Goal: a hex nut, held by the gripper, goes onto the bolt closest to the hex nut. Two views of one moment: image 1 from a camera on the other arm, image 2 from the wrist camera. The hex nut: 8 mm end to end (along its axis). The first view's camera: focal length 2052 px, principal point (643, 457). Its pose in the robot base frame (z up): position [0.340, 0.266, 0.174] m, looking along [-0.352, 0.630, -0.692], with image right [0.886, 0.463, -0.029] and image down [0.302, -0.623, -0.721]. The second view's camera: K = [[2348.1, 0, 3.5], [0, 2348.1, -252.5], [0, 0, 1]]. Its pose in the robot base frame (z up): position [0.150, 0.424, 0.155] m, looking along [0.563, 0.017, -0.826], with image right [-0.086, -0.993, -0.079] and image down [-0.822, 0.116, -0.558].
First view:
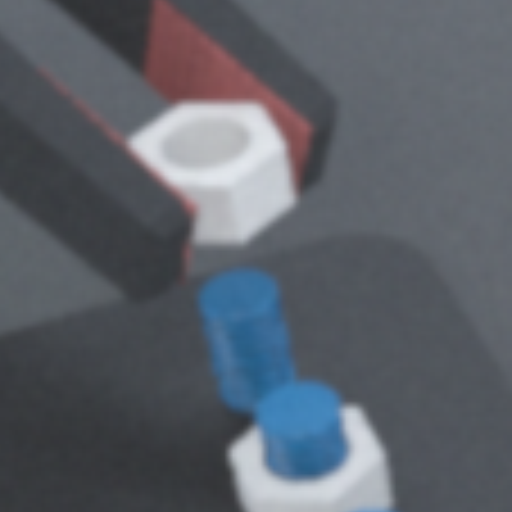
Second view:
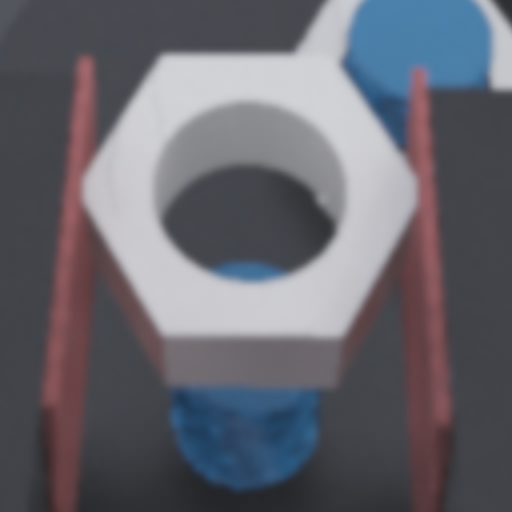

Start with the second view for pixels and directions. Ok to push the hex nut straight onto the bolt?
Yes. It's lined up and straight, so slide it straight on.

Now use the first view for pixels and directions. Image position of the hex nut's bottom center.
(218, 202)

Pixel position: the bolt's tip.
(237, 292)

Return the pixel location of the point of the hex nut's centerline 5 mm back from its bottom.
(211, 167)

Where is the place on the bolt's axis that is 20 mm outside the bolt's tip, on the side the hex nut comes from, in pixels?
(209, 159)

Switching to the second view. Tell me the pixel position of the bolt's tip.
(246, 335)

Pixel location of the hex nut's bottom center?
(248, 250)

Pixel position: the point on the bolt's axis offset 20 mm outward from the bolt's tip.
(249, 206)

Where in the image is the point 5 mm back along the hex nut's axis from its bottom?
(248, 215)

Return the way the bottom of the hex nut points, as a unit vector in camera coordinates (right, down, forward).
[0.08, 0.56, 0.83]

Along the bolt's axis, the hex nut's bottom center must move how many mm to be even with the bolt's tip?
13.8 mm

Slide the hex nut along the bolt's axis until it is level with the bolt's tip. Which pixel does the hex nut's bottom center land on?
(246, 335)

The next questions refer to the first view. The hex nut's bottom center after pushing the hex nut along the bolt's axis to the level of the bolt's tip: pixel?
(237, 292)
